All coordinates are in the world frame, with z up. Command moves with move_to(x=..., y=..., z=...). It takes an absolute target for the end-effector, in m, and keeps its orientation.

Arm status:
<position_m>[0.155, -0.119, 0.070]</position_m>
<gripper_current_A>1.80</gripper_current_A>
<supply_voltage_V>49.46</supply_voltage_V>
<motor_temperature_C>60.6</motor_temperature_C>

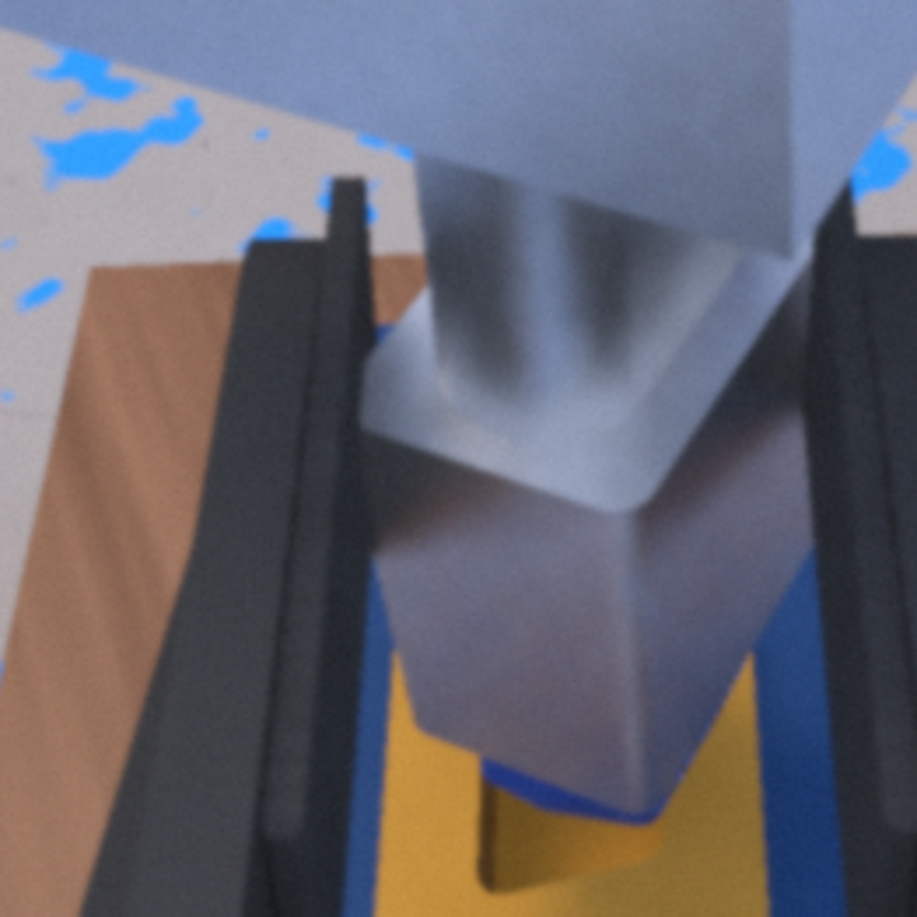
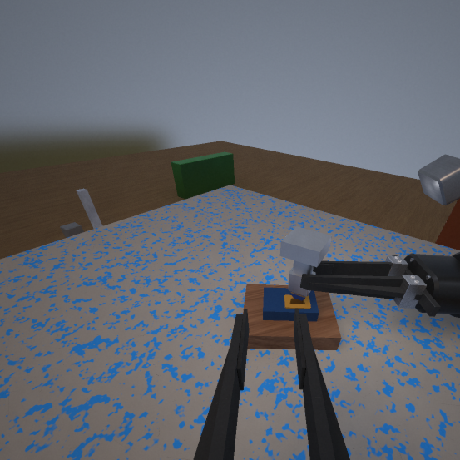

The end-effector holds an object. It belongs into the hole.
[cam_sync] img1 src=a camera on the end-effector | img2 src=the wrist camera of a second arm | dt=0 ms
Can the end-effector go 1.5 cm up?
move_to(x=0.155, y=-0.119, z=0.085)
